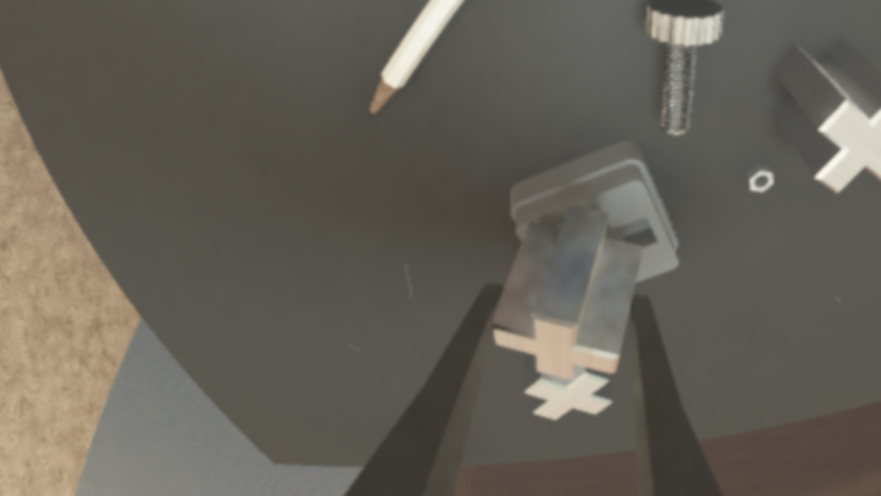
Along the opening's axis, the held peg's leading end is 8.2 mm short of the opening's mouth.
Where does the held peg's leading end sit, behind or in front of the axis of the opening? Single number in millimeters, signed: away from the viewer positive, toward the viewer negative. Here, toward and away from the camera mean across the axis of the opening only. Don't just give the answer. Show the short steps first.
Leading end at [586, 242], opening at [601, 248]
Gap along the axis ≈ 8.2 mm
Pushed straight in, it lands at [584, 226]
Its miss has a component of 24.3 px toward the viewer
Scale that way ≈ 1.98 px/mm
Offset = 24.3 / 1.98 = 12.3 mm
So: -12.3
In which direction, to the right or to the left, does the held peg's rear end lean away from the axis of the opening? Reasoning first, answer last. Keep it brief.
Leading end at [586, 242]
30 mm back along its center line: [564, 314]
If it were straight, that would be at [595, 307]
The difference has a component of 32.6 px to the left
At about 3.17 px/mm, that's 32.6 / 3.17 = 10.3 mm
Its rear end leans asin(10.3 / 30) = 20° that way, so its leading end points to the right
So: Left
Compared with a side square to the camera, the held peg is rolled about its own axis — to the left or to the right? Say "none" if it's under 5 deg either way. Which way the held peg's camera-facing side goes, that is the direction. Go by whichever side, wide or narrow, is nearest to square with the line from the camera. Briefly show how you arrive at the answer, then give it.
Across its leading end, its midline runs from [535, 229] to [638, 254]
Square to the camera, that would run from [535, 226] to [637, 257]
So it's rolled about 7° to the left
So: Left
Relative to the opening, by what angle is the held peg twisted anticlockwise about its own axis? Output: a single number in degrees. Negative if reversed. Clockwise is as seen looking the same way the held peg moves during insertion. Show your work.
Across its leading end, its midline runs from [535, 229] to [638, 254]
Matched to the opening, that would run from [540, 245] to [635, 238]
So it's rolled about 27° clockwise
So: -27
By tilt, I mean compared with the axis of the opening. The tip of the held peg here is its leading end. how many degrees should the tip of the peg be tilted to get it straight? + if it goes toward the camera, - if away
-7°
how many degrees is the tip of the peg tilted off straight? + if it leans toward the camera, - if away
+7°
